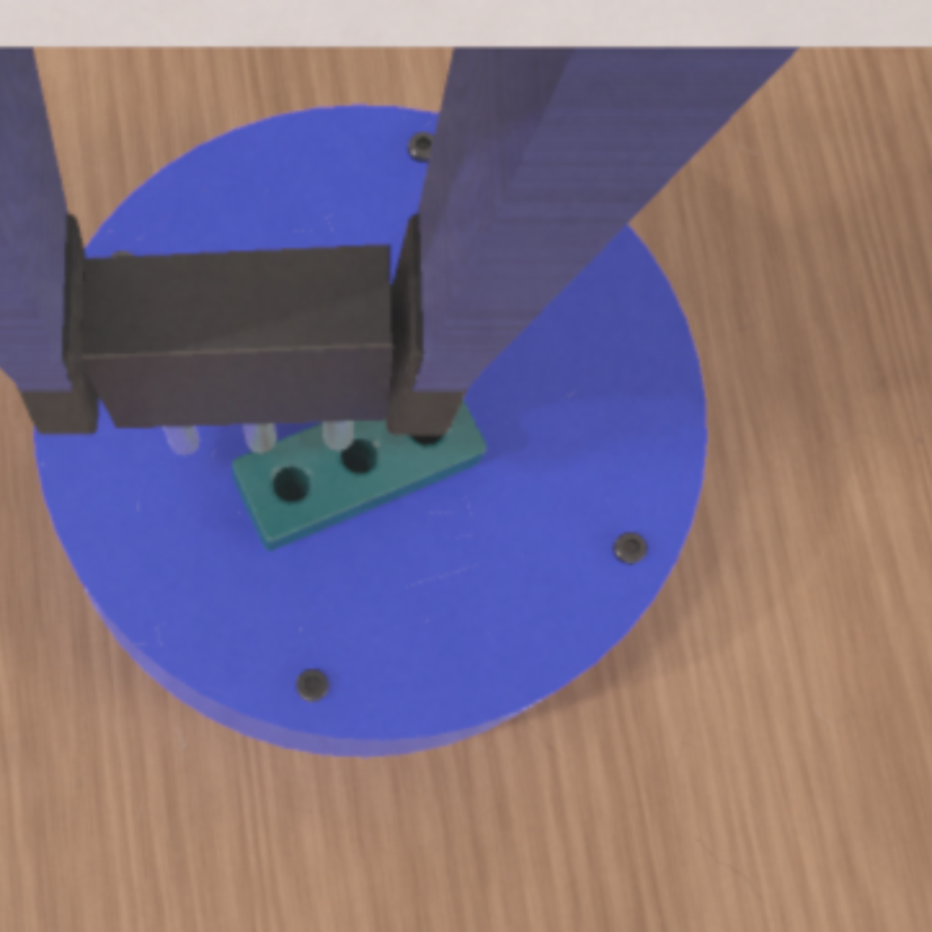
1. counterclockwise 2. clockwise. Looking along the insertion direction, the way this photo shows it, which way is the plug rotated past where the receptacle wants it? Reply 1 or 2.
2
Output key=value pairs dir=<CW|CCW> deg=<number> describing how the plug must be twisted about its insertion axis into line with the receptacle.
dir=CCW deg=24
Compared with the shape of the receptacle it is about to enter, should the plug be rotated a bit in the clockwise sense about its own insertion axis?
No
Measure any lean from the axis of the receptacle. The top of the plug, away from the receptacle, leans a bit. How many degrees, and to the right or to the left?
5° to the left
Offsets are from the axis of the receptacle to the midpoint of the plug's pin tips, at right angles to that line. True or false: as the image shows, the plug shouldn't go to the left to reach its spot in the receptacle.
True
